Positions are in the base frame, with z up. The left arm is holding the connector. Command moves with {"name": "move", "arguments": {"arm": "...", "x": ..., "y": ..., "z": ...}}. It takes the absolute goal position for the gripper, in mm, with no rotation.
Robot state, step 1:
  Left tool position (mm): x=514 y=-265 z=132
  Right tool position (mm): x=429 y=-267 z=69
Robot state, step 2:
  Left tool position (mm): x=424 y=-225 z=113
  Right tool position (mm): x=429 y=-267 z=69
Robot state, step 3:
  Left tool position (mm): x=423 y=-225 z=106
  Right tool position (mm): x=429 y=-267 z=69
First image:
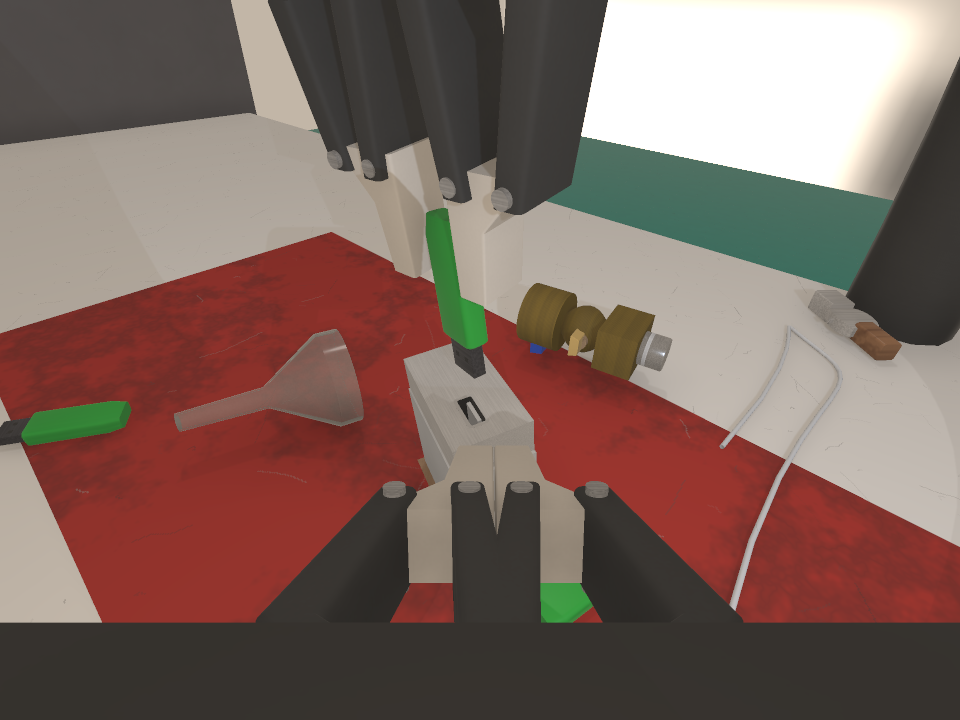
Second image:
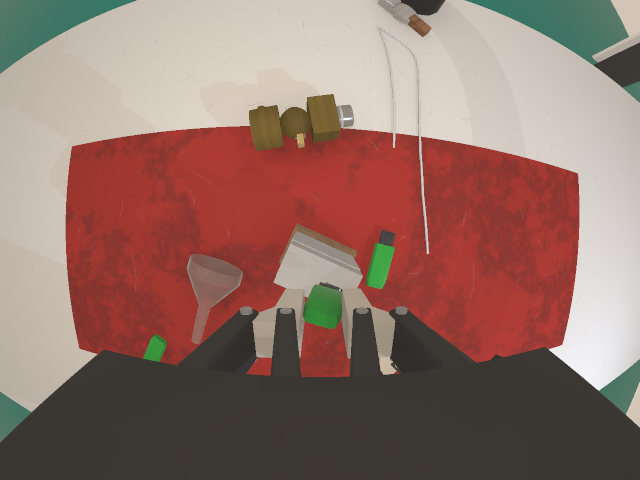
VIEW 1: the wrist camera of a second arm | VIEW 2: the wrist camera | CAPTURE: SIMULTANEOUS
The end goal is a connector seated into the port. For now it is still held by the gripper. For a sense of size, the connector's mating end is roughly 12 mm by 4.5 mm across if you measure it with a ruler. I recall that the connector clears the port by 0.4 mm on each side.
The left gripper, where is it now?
x=423 y=-225 z=106
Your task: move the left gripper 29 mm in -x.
{"name": "move", "arguments": {"arm": "left", "x": 394, "y": -225, "z": 106}}
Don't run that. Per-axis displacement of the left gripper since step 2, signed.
x=-1 y=0 z=-7
